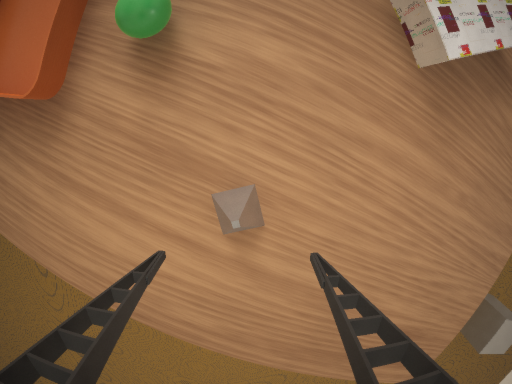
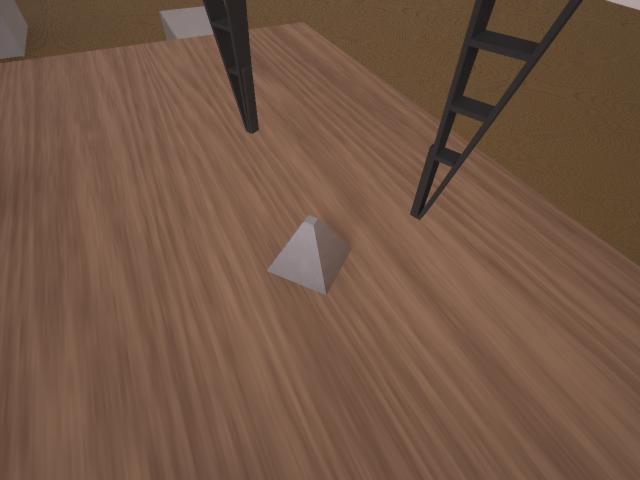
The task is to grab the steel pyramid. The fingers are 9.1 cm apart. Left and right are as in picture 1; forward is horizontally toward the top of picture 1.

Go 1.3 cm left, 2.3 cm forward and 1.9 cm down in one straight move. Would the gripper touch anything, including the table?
No
